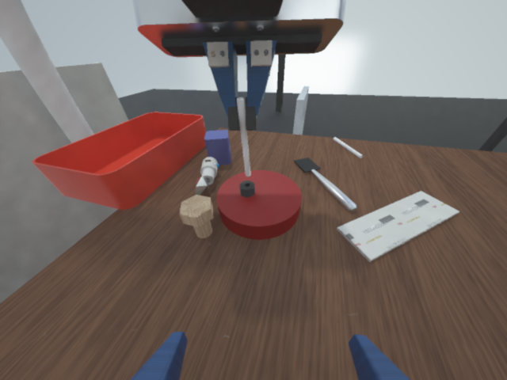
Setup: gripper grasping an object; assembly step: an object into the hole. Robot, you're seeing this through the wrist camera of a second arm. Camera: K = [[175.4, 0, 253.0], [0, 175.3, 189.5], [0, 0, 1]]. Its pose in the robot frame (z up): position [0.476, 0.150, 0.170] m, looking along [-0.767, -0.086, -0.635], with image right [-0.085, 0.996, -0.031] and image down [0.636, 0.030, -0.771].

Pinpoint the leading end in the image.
(248, 174)
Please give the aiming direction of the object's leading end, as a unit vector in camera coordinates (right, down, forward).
[0.06, 0.73, 0.68]
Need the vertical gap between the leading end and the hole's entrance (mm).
10 mm
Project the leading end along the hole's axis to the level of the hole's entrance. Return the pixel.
(248, 181)
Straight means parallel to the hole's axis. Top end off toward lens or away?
toward
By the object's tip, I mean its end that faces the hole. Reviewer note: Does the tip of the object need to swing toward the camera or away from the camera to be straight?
The tip needs to swing 3.6° toward the camera.
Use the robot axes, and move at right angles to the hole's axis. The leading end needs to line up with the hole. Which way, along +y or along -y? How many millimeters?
-y, 1 mm
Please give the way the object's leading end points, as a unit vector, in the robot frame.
[-0.07, 0.02, -1.00]
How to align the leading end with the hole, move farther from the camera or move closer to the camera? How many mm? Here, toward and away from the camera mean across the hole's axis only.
closer, 7 mm
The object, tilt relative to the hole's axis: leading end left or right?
right
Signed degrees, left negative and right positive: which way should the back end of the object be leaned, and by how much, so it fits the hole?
+1.9°
